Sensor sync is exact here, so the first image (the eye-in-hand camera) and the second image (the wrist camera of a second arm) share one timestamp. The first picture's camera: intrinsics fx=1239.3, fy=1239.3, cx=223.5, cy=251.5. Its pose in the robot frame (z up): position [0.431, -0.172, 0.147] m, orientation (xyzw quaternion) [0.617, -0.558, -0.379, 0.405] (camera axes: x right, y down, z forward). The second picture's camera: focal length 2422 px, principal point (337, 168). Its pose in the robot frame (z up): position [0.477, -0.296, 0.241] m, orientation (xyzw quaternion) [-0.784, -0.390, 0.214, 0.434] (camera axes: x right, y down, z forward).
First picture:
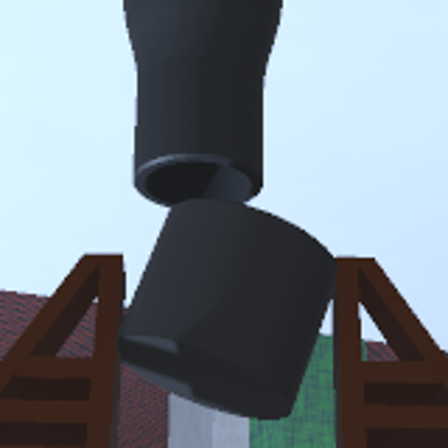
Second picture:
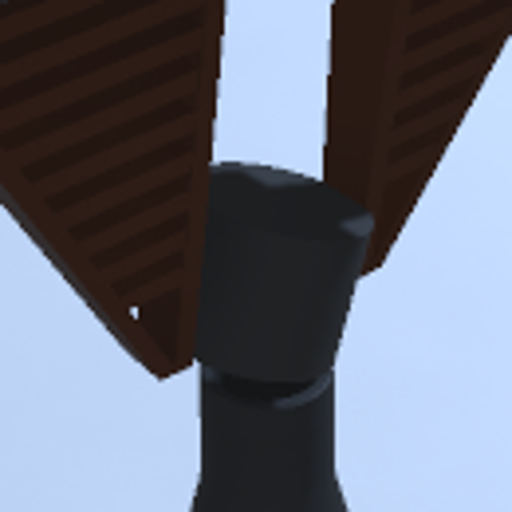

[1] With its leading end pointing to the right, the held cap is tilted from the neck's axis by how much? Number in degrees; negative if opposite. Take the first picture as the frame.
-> 19.0

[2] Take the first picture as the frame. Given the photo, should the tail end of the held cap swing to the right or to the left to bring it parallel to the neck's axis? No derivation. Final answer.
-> Right

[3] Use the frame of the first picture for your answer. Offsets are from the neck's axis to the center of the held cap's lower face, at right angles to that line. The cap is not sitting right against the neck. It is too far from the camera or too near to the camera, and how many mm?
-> Too near to the camera, by 4 mm.

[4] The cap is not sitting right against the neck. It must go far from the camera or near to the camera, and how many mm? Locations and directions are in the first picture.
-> Far from the camera, by 4 mm.

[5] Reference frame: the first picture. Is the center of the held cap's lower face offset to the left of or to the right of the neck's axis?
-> Right

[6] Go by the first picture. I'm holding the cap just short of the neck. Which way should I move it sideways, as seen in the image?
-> Left.

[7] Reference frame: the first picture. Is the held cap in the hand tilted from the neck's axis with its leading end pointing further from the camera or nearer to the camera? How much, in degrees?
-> Further, 0.5°

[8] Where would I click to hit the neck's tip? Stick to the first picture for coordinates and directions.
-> (198, 185)

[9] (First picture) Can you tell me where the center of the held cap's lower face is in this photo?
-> (253, 244)

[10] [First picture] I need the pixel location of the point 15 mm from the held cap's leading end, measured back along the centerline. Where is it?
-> (202, 376)

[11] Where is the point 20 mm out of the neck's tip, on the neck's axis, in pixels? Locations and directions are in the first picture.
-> (193, 362)

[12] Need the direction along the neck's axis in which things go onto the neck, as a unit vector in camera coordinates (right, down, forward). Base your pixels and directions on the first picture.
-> [0.02, -0.92, 0.38]

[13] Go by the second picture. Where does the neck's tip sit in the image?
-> (266, 366)

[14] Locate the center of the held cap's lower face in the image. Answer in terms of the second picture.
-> (244, 339)

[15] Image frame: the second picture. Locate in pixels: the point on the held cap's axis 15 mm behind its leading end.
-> (280, 203)

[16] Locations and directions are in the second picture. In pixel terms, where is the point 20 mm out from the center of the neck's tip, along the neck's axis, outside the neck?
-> (263, 206)

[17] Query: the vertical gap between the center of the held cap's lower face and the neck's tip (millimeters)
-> 8 mm

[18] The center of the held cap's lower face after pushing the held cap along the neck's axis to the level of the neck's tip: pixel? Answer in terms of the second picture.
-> (246, 406)

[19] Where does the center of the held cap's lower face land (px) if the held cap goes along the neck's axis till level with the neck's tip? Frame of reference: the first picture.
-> (253, 170)
